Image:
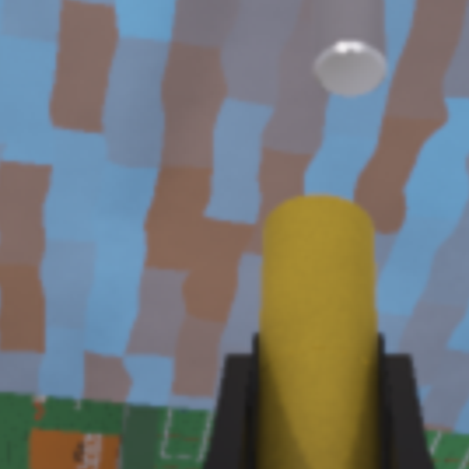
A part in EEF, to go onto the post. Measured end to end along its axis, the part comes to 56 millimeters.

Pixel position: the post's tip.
(350, 73)
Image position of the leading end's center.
(318, 230)
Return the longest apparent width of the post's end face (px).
65
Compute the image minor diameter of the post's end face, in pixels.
46
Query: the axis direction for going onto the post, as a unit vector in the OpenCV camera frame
[0.00, -0.75, 0.66]
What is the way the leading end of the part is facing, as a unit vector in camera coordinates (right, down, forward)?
[0.00, -0.72, 0.70]
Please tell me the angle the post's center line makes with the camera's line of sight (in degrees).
44.5
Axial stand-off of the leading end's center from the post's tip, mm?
18 mm
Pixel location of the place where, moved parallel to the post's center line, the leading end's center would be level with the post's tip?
(318, 129)
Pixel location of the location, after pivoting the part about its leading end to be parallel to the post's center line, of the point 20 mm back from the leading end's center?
(318, 361)
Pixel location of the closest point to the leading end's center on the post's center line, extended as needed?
(353, 174)
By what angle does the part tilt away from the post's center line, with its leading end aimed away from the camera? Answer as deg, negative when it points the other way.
2.8
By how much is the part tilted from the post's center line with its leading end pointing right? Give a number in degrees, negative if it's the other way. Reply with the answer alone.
0.1
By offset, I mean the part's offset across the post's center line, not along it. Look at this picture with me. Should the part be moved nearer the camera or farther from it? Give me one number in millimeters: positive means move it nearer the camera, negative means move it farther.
+11 mm
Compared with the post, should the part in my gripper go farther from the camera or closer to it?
It should go closer to the camera.
